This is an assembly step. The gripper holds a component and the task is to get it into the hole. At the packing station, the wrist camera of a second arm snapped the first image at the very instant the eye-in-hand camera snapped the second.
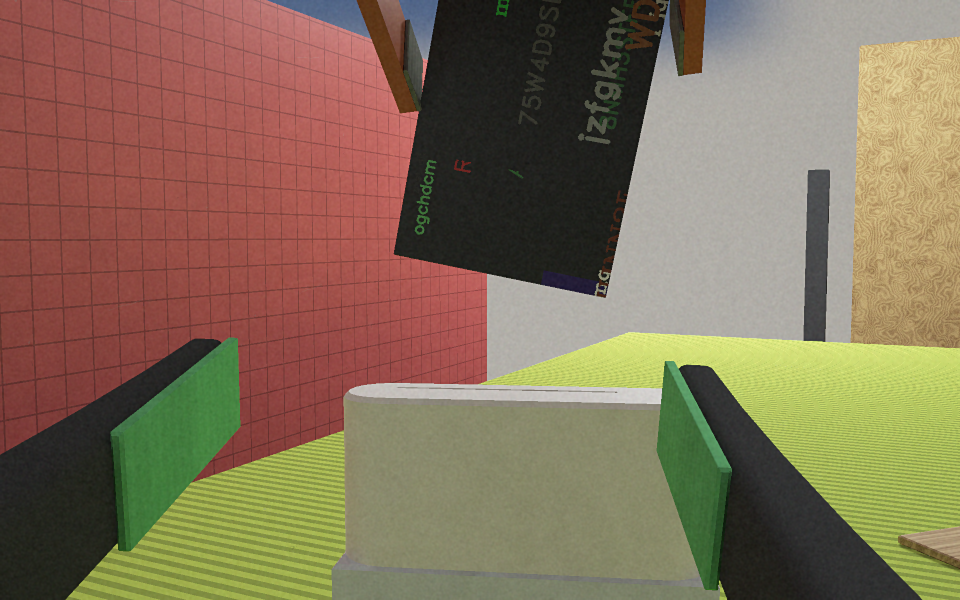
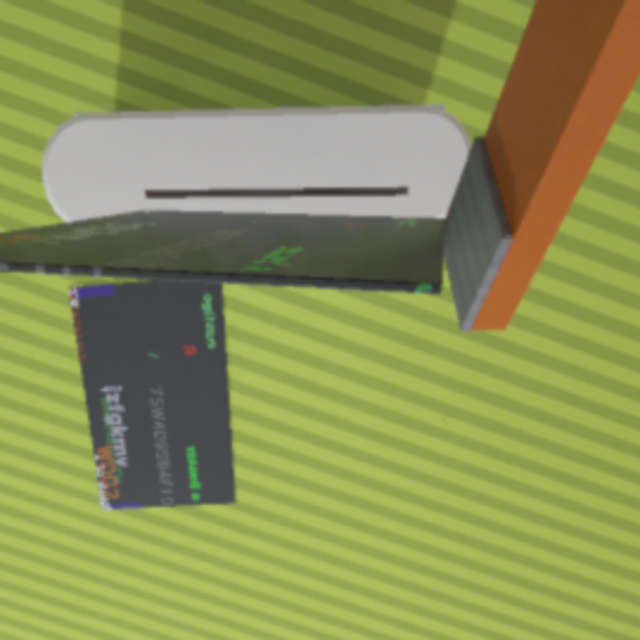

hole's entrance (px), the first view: (505, 389)
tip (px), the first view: (498, 276)
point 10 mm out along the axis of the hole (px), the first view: (505, 349)
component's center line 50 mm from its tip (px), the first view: (537, 72)
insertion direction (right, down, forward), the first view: [0.00, 1.00, 0.07]
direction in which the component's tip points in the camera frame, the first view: [-0.19, 0.97, 0.14]
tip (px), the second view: (287, 216)
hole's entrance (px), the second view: (274, 192)
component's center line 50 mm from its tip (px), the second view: (219, 239)
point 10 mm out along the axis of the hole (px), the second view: (275, 196)
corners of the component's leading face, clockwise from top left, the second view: (152, 209), (436, 217), (435, 223), (152, 214)
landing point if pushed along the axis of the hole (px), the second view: (284, 202)
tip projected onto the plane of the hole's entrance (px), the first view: (498, 388)
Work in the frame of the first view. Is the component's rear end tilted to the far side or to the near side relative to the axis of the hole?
near side
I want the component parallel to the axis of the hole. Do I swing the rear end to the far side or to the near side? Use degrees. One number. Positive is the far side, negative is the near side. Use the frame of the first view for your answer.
4
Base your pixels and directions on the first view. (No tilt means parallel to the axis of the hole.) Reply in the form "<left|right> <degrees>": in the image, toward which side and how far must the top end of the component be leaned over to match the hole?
left 11
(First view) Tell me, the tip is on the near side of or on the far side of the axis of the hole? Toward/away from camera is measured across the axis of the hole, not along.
far side
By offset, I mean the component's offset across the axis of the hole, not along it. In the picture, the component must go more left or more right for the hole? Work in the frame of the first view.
More right
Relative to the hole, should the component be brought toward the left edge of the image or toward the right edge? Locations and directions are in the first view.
It should be brought toward the right edge.
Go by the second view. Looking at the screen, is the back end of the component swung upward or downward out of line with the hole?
upward
